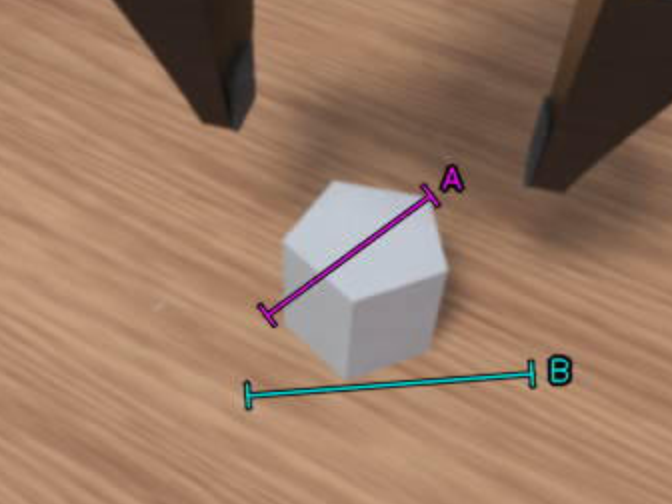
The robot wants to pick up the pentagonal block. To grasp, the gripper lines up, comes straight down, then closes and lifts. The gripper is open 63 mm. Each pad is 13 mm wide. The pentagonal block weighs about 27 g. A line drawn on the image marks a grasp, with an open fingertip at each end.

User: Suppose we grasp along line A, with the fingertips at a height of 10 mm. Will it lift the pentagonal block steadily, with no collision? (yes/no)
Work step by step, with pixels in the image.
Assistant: Open fingertips: (267, 315) and (430, 195)
Way in: clear.
The fingers overlap it by 22 mm from their tips.
Width at the pads: 31 mm
Once gripped, the pads press on it about 20° from head-on.
Weight: about 27 g
Center of mass: (364, 280), 13 mm horizontally from the middle of where it's gripped
The pads can hold that.
Answer: yes
